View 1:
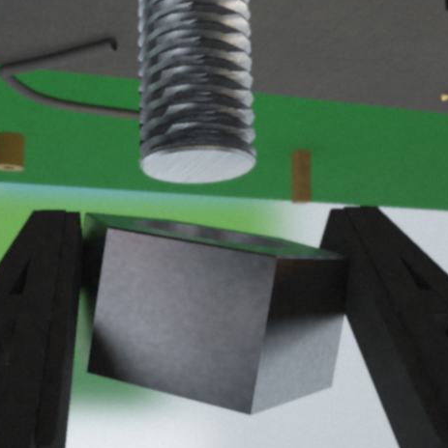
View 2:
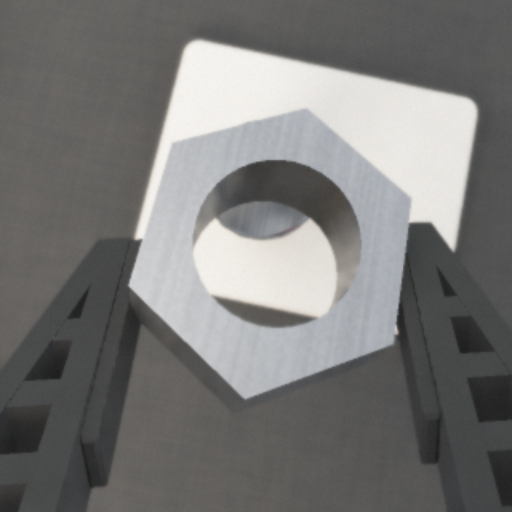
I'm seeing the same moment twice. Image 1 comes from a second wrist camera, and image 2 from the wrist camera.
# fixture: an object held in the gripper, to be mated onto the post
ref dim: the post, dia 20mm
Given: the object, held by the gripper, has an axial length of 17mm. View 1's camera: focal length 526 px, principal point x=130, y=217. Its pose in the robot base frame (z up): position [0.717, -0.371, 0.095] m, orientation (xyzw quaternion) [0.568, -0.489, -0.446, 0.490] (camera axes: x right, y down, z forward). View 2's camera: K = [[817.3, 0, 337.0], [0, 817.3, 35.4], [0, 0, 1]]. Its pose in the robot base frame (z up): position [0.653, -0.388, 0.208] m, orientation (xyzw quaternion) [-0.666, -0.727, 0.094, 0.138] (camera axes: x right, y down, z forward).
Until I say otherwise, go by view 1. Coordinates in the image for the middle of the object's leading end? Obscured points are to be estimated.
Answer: x=210, y=232
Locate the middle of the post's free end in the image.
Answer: x=196, y=168
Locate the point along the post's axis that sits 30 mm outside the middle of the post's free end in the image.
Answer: x=200, y=352
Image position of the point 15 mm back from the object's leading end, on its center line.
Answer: x=192, y=339
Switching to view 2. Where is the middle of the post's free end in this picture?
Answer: x=262, y=177
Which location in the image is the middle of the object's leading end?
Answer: x=263, y=273
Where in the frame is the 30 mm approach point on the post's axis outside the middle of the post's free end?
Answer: x=255, y=161
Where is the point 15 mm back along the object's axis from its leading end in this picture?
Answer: x=276, y=243
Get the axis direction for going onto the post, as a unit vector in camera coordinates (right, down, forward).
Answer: [-0.06, 0.24, 0.97]
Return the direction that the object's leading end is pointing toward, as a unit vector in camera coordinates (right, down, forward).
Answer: [-0.18, 0.49, 0.85]
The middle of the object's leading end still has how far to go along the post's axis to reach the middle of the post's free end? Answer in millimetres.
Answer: 14 mm
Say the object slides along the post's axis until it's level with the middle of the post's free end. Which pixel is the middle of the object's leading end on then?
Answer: x=266, y=269
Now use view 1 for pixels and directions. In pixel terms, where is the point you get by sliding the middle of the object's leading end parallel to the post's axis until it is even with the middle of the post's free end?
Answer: x=207, y=138
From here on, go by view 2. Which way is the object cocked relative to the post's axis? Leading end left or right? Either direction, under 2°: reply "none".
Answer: left
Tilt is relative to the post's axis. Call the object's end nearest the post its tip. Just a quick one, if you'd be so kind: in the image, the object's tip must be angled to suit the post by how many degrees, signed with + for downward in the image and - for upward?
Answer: -16°
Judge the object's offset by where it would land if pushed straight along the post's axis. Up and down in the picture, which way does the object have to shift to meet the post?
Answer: Up
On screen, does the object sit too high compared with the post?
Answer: No
